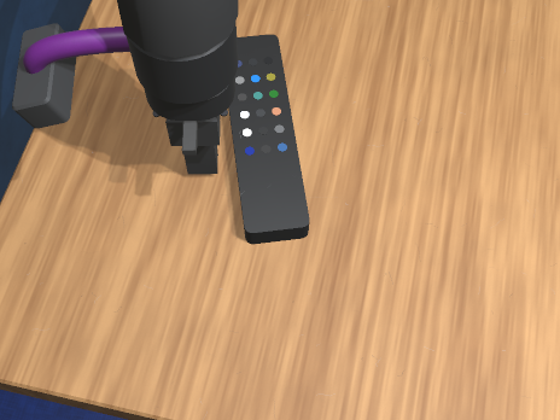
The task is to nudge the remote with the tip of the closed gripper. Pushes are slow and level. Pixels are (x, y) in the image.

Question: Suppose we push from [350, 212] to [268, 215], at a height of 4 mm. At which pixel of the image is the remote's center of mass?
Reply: [262, 133]

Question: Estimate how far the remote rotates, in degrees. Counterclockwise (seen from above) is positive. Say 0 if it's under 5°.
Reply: -19
